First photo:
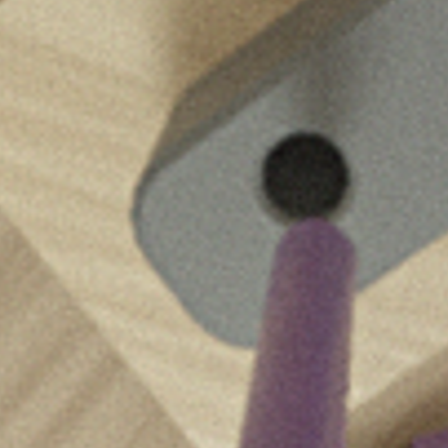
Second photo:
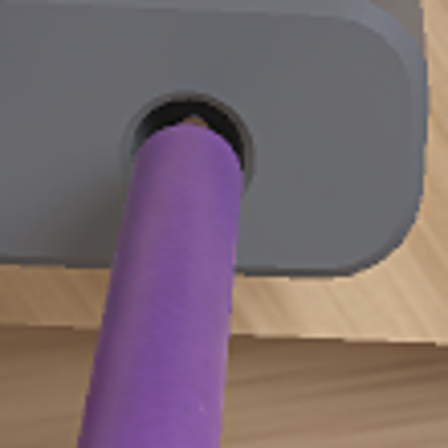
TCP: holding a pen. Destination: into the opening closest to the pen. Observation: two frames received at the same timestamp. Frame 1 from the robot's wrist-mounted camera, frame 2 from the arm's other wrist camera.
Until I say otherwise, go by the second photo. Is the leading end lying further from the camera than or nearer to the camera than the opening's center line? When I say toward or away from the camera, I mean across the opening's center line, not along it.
Nearer
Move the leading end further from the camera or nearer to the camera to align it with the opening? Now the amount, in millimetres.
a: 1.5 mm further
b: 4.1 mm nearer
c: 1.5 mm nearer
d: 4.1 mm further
d
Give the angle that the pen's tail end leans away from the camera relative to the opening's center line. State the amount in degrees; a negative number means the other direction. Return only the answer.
-1
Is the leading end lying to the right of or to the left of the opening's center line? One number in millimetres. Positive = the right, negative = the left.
0.1
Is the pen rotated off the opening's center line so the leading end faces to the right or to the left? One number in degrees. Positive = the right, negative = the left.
0
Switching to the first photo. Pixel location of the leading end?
[321, 218]
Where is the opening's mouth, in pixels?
[304, 178]
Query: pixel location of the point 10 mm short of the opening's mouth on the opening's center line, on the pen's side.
[300, 204]
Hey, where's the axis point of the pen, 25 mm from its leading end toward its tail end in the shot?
[311, 297]
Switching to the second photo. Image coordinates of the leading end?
[195, 119]
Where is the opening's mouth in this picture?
[187, 158]
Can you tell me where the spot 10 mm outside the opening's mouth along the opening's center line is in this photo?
[180, 201]
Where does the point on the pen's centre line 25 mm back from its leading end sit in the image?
[180, 226]
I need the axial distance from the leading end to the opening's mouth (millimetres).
1.9
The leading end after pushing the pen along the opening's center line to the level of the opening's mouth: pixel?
[196, 111]
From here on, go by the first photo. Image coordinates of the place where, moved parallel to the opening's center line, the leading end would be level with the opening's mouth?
[322, 213]
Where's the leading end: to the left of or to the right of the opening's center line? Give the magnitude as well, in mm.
2.4 mm right
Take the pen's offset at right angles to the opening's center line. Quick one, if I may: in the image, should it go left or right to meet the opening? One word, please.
left
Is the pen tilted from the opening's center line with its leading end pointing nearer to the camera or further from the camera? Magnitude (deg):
1 deg nearer
